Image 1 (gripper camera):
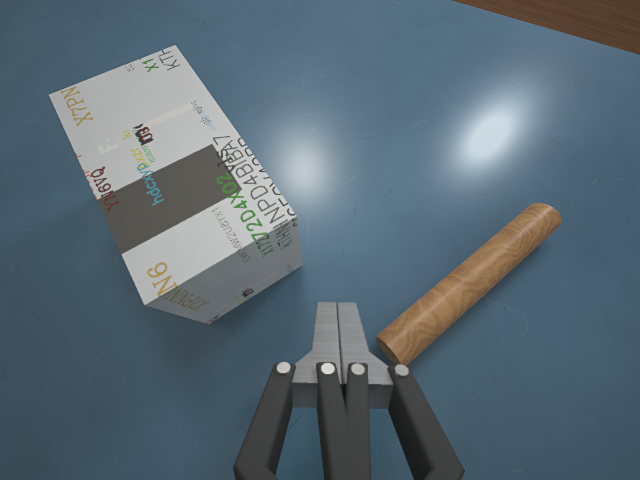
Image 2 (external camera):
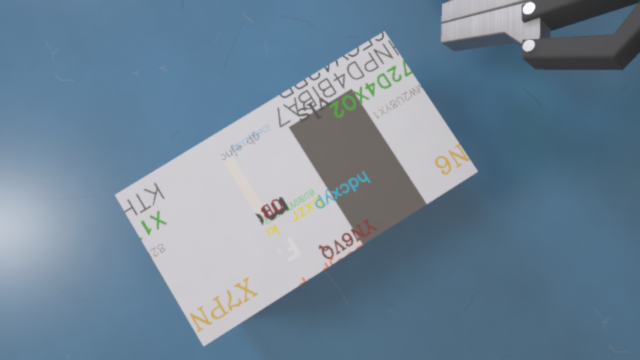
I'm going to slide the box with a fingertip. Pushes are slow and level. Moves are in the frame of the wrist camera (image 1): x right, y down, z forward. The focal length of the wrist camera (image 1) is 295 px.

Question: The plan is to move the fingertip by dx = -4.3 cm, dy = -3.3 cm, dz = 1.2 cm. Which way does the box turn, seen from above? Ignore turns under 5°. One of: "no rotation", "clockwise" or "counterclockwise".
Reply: no rotation
